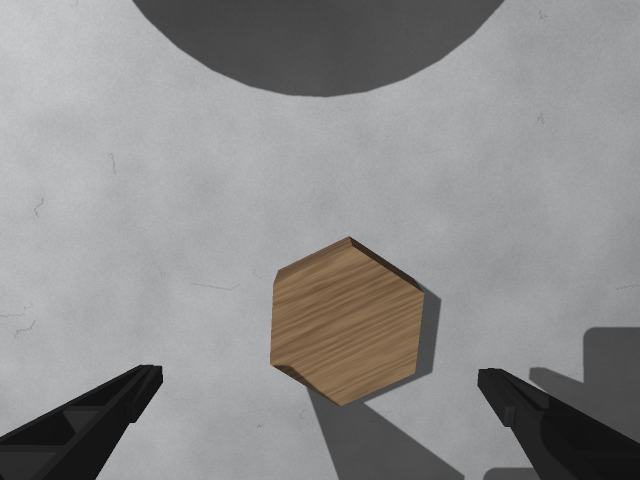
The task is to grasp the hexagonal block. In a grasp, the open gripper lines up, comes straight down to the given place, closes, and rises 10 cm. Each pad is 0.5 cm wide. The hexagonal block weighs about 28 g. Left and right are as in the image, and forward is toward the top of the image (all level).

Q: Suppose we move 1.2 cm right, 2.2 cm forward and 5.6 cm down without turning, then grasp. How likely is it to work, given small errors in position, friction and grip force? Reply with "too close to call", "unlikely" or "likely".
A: unlikely
